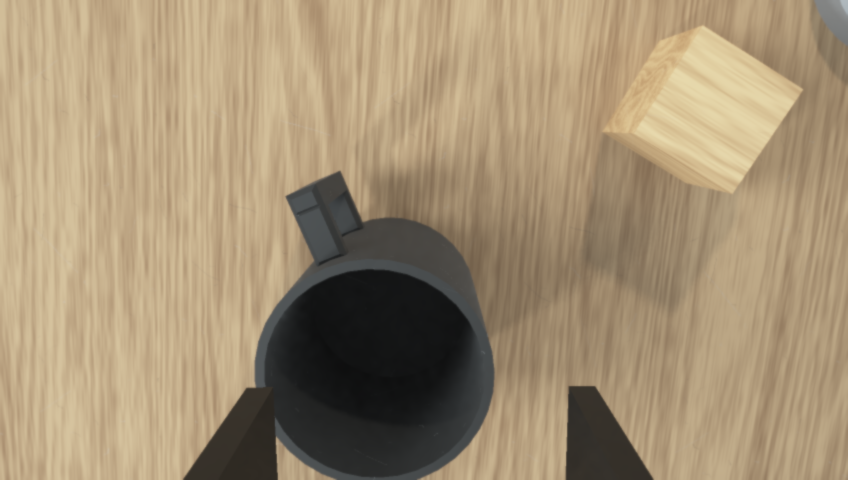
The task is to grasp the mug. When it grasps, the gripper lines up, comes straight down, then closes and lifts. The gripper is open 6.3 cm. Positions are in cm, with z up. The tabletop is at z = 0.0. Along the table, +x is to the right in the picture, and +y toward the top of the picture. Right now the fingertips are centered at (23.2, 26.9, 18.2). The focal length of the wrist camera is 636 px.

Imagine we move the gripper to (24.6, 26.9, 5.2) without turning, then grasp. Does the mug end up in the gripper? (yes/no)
yes
